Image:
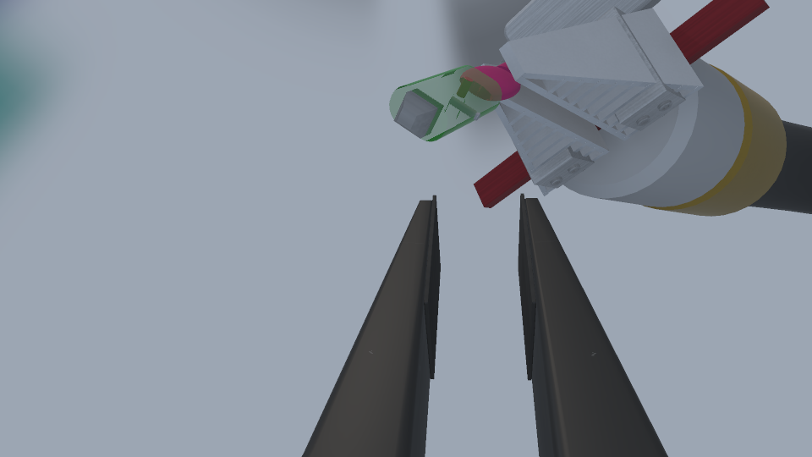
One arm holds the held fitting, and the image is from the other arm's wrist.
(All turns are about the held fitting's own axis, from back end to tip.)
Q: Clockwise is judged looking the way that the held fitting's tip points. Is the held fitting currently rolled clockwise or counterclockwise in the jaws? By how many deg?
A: 21 deg clockwise

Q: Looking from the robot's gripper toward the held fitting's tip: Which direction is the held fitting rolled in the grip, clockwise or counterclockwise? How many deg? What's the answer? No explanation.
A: 21 deg clockwise
